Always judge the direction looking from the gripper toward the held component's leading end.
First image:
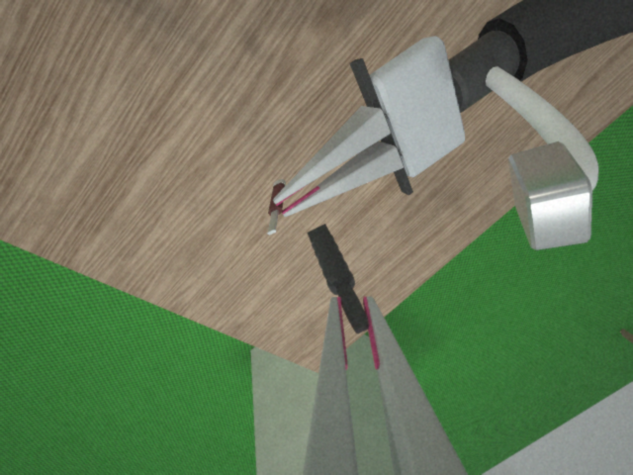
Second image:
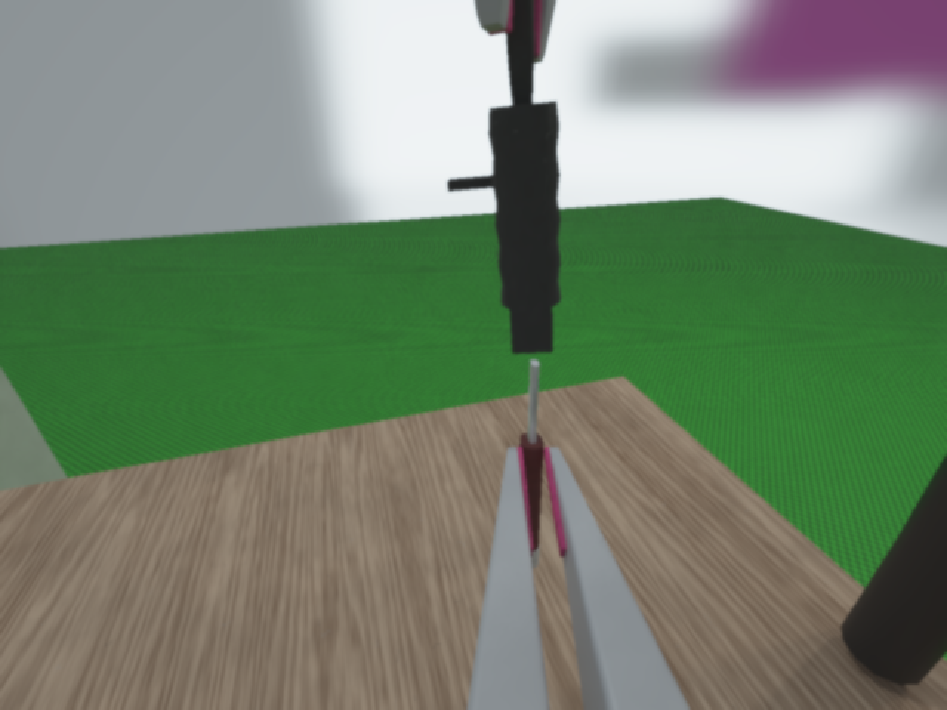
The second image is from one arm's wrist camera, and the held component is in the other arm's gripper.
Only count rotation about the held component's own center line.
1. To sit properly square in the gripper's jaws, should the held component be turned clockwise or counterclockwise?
clockwise
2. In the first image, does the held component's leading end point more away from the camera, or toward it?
away
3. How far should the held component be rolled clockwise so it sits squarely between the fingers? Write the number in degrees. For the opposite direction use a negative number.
22
